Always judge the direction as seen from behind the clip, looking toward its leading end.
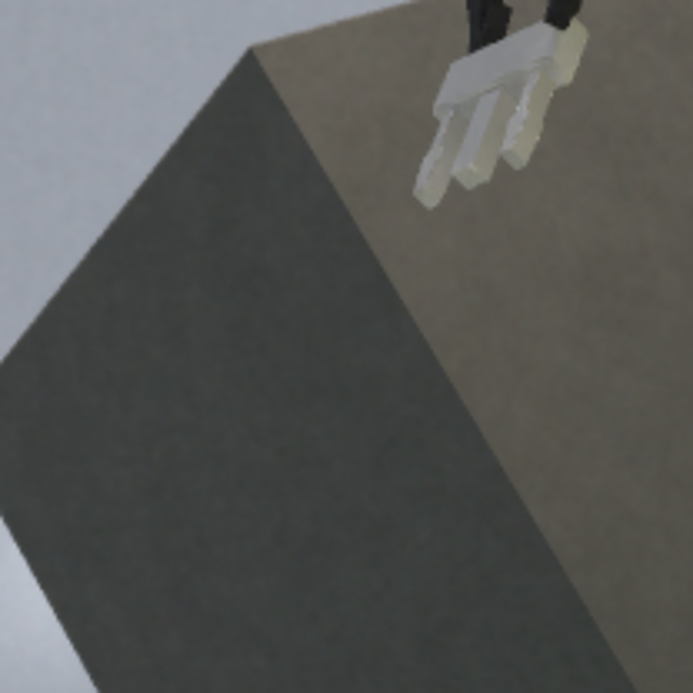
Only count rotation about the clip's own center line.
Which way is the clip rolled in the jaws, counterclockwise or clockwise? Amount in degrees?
counterclockwise, 19.2°

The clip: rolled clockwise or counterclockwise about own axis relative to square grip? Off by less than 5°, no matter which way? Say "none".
counterclockwise
